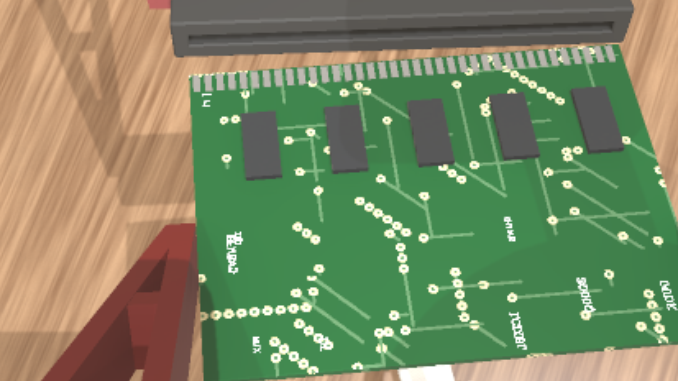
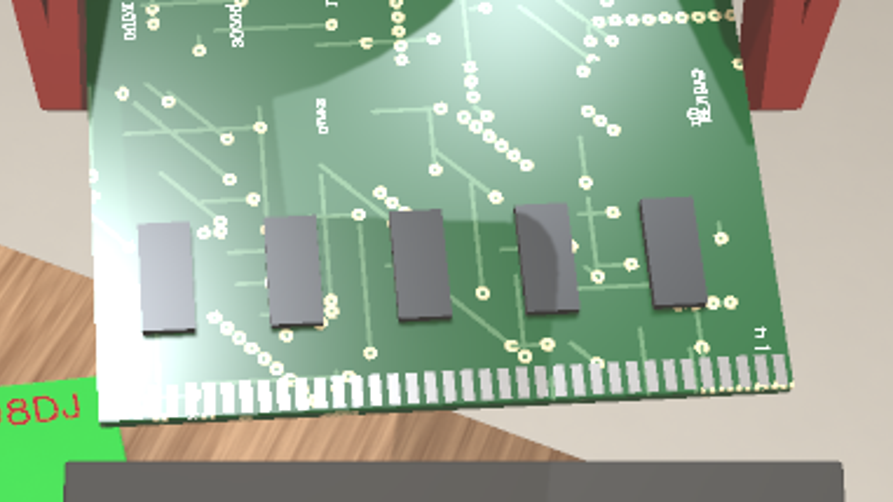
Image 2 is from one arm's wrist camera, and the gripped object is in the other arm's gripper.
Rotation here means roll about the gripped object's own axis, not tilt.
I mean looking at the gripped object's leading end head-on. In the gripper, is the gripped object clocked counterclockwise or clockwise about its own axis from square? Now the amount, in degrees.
counterclockwise, 0.2 deg

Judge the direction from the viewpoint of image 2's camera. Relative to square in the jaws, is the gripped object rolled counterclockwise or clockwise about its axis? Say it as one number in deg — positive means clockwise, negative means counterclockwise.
-0.2

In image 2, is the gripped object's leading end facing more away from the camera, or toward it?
toward
